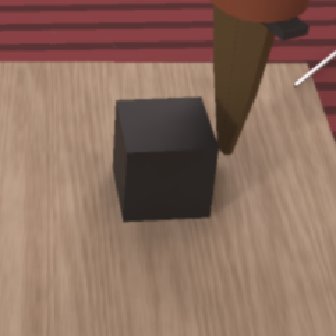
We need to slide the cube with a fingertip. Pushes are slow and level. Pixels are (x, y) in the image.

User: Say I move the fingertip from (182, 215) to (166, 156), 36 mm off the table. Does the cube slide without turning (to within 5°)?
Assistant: Yes.
